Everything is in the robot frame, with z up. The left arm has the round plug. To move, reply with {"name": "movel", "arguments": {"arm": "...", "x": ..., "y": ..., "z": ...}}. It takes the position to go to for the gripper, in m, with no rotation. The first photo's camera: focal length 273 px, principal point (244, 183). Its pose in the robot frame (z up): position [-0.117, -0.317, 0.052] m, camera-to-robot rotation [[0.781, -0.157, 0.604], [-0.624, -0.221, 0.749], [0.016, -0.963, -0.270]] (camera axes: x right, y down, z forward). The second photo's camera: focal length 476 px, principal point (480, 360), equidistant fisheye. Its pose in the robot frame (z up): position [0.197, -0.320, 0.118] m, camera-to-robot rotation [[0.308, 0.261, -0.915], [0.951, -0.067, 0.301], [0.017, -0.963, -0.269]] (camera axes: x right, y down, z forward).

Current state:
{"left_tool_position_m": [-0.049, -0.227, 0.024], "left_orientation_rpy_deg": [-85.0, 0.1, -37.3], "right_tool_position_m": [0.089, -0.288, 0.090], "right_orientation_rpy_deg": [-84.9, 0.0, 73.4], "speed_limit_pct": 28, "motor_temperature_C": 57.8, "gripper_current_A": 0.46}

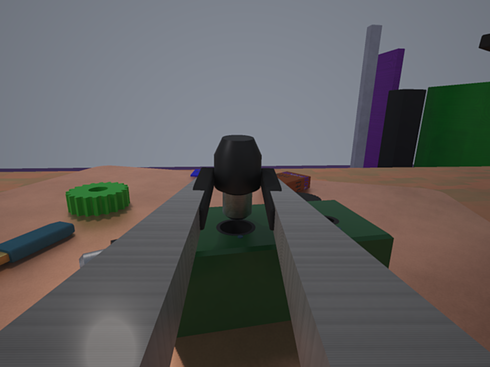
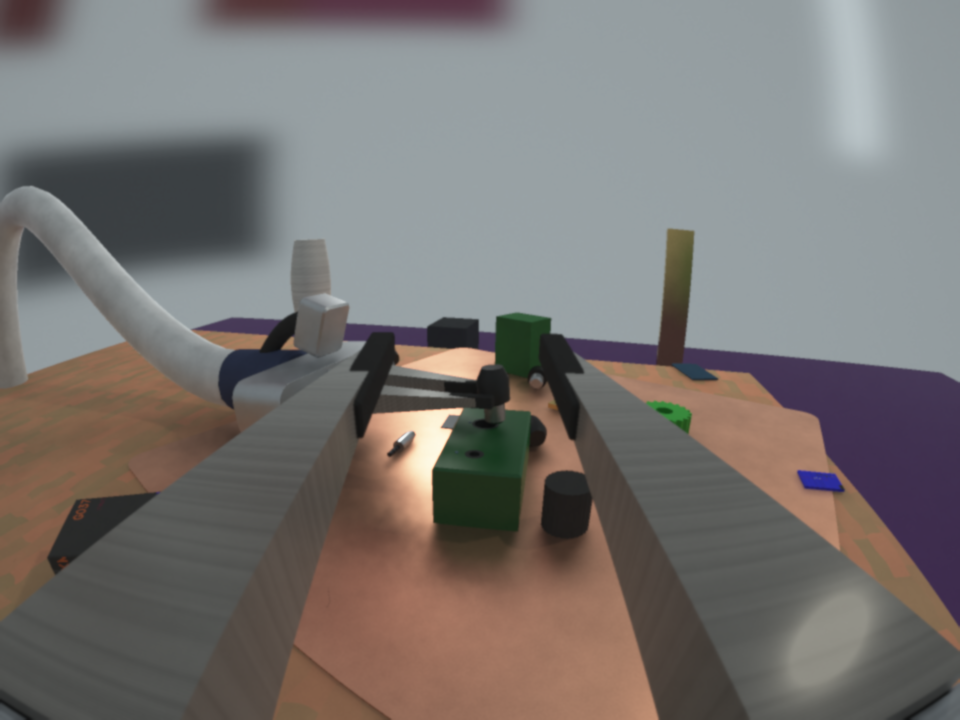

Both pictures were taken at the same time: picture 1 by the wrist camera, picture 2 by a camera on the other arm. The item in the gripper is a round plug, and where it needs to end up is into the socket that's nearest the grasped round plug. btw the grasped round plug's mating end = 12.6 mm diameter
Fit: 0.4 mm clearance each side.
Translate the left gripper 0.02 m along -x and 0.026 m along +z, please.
{"name": "movel", "arguments": {"arm": "left", "x": -0.069, "y": -0.227, "z": 0.050}}
